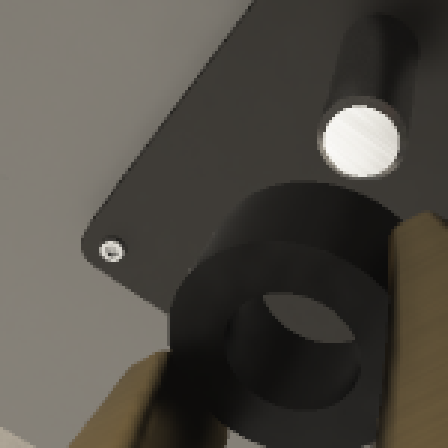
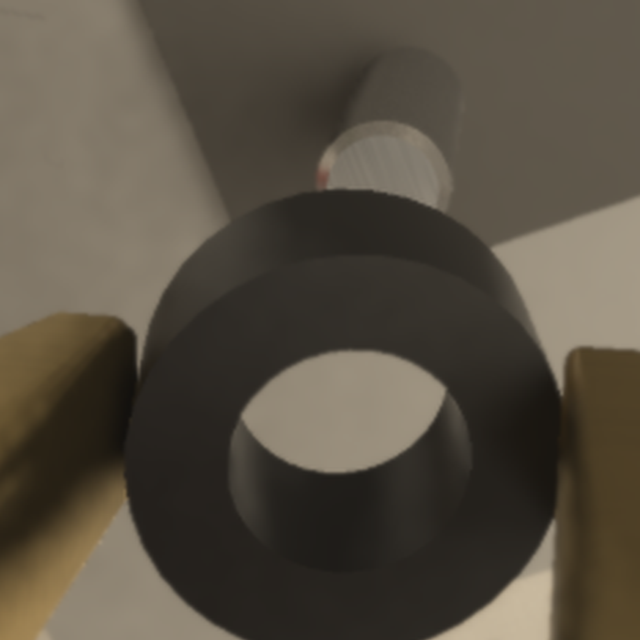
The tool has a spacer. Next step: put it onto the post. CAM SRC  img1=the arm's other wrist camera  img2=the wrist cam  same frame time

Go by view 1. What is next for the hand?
Tilt the spacer's rear end 8 deg right and 5 deg closer to the camera, pivoting on its leading end. Shift the spacer 0.9 mm right. Then push it straight on.

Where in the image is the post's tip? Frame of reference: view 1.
(361,142)

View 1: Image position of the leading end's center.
(322,288)

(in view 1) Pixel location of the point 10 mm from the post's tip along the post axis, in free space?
(355,173)

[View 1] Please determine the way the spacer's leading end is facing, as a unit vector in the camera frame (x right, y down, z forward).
[0.18, -0.51, 0.84]

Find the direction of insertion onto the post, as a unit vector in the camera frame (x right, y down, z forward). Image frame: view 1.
[0.03, -0.47, 0.88]

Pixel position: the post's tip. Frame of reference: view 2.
(382,189)

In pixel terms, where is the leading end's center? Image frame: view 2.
(341,374)

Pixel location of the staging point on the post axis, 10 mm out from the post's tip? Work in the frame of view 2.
(373,222)

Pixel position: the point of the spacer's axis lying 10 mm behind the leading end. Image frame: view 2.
(348,444)

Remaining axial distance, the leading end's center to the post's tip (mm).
40.7 mm

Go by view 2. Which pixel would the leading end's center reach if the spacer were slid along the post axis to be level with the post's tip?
(389,197)

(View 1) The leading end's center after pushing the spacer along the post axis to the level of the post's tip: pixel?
(354,139)

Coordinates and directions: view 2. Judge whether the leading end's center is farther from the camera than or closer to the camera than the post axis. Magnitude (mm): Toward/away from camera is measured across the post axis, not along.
0.6 mm farther

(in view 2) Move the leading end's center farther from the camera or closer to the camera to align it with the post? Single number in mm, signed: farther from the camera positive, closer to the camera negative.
-0.6
